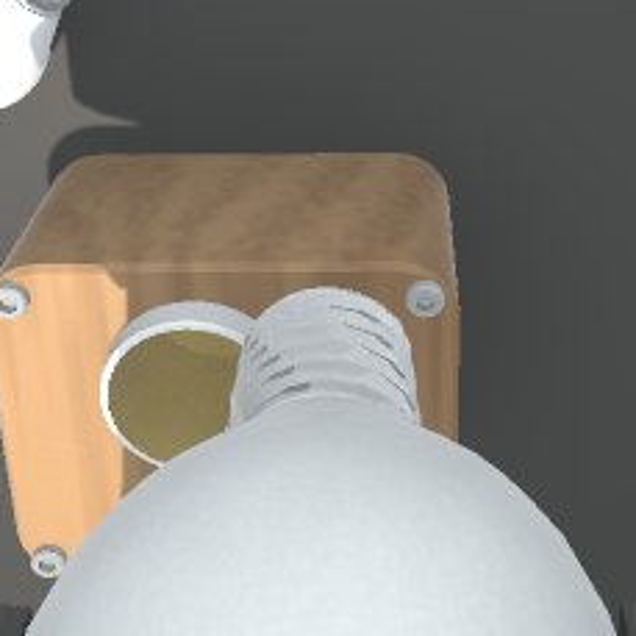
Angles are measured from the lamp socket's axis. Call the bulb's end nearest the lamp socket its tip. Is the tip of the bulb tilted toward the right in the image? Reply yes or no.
no
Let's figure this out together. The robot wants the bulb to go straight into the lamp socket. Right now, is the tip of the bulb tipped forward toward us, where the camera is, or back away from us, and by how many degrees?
Back away from us, 6 degrees.
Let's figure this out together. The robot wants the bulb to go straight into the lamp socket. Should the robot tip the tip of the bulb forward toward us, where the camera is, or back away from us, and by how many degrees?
Forward toward us, 6 degrees.
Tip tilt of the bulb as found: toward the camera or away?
As found, the tip is tilted 6° away from the camera.
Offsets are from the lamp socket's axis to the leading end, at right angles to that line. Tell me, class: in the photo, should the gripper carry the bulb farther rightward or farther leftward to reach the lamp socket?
It should carry it farther leftward.
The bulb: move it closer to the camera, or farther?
Farther
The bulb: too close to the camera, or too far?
Too close
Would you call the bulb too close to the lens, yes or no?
Yes
